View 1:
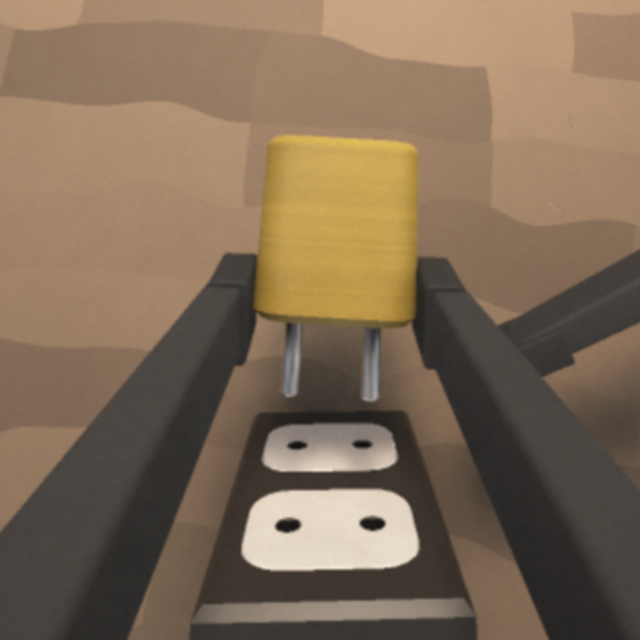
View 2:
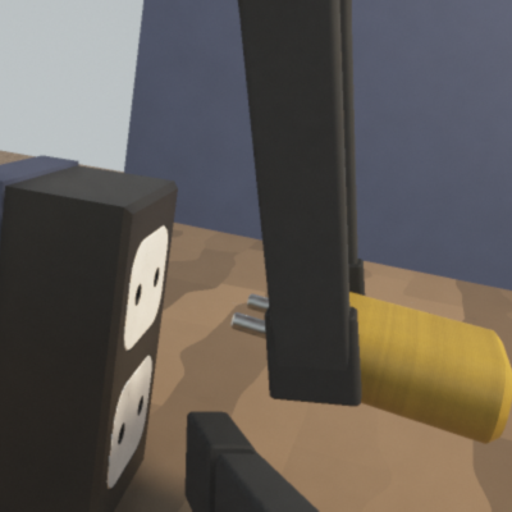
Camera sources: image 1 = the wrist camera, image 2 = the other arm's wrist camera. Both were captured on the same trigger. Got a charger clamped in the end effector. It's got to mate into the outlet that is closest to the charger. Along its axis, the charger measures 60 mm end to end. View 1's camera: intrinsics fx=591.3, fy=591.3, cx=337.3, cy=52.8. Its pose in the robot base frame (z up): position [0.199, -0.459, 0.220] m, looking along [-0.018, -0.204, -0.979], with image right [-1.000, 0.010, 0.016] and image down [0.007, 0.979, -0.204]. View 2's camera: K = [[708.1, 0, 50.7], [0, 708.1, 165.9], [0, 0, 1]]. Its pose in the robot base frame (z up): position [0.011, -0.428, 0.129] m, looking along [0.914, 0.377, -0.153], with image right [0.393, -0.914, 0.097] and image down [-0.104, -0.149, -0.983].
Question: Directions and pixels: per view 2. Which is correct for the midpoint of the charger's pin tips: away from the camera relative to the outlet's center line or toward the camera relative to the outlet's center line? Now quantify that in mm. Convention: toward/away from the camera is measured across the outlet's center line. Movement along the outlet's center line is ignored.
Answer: Away, 0.3 mm
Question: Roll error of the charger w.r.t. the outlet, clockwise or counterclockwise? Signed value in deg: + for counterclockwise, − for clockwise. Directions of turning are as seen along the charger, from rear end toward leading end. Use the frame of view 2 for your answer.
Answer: 0
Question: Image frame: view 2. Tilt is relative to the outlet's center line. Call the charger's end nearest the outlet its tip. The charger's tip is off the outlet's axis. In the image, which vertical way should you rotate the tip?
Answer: Down
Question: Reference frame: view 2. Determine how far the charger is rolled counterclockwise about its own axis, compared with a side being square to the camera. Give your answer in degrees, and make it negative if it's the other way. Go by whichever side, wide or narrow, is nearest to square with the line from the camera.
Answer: 19
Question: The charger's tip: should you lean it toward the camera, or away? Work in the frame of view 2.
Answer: toward
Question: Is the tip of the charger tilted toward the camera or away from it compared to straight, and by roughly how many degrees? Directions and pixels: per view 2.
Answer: Away from the camera, 3°
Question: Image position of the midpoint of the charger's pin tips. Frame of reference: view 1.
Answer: (329, 396)
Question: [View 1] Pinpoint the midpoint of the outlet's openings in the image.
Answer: (330, 524)
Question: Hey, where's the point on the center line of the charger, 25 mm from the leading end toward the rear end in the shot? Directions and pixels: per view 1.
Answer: (335, 283)
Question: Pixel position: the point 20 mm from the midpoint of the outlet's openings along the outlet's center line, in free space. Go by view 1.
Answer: (329, 425)
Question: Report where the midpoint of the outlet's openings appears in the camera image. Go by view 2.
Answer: (147, 285)
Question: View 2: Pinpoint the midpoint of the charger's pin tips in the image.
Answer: (240, 309)
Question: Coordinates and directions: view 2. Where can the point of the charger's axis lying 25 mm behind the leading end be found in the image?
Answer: (339, 339)
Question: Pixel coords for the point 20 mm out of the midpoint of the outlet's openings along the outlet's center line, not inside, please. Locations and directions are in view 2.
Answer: (219, 301)
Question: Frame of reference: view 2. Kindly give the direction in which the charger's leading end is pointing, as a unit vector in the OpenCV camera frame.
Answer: [-0.88, -0.21, 0.43]
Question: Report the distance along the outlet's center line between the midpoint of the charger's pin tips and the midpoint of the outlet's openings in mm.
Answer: 25.9 mm
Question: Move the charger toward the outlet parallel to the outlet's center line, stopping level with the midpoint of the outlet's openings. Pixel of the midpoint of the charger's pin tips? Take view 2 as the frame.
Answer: (147, 289)
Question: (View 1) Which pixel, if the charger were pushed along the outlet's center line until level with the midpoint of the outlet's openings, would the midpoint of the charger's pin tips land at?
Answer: (330, 521)
